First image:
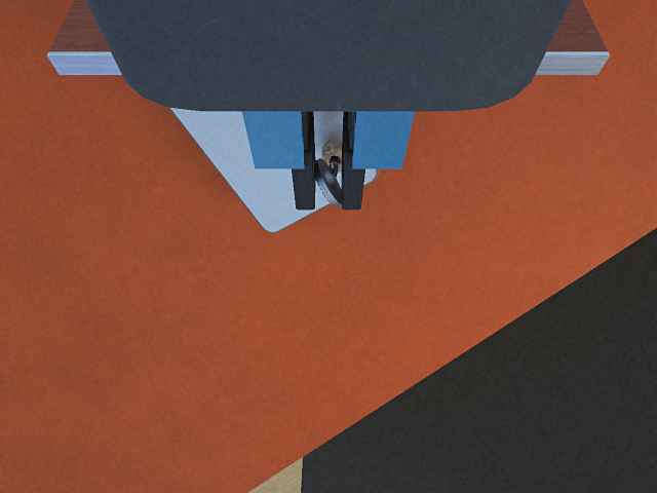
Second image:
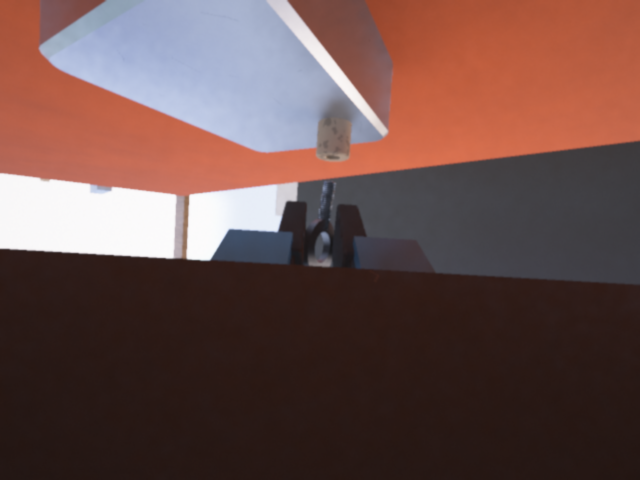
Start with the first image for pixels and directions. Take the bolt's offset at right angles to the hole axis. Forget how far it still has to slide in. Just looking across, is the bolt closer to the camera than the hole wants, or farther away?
closer

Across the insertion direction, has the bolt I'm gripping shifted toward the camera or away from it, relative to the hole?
It has shifted toward the camera.

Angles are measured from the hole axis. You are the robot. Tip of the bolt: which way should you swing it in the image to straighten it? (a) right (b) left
b

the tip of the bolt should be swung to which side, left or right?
left

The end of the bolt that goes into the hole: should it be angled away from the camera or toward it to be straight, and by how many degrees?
Toward the camera, 7°

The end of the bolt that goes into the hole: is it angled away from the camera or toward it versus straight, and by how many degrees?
Away from the camera, 7°
